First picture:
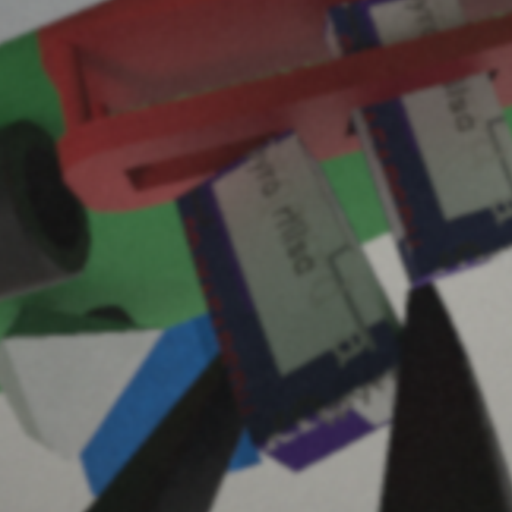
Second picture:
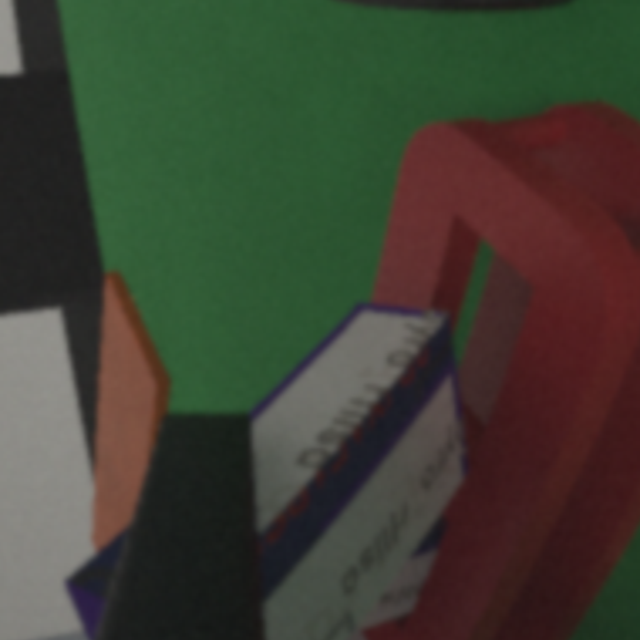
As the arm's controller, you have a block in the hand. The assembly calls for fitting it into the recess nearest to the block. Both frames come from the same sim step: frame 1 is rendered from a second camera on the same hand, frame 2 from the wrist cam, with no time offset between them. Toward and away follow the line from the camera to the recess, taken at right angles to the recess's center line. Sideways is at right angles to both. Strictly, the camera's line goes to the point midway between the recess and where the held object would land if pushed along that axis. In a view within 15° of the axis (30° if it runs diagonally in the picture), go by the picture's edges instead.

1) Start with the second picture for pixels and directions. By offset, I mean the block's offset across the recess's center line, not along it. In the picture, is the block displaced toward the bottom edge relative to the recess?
Yes
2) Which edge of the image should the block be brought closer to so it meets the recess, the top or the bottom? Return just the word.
top
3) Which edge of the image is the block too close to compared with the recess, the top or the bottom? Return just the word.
bottom
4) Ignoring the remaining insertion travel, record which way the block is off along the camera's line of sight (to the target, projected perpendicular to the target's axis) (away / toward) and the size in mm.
Away, 5.1 mm
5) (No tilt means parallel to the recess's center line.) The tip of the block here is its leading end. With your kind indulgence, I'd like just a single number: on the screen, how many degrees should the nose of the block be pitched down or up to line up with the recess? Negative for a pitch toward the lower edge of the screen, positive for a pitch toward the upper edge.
-25°
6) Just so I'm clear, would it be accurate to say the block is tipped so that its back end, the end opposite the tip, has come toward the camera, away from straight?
Yes
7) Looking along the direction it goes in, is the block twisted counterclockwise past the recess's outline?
Yes.
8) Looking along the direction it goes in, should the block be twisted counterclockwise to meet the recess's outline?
No.
